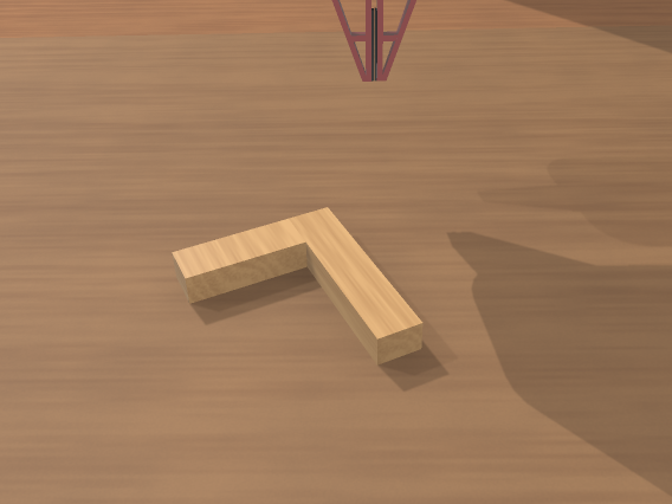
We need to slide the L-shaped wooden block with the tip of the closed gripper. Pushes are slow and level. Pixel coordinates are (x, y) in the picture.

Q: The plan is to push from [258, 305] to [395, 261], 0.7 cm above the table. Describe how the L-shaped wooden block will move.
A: It slides, and turns counterclockwise by about 25° (seen from above).

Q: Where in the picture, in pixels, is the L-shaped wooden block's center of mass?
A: [306, 271]

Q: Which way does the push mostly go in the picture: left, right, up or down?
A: right
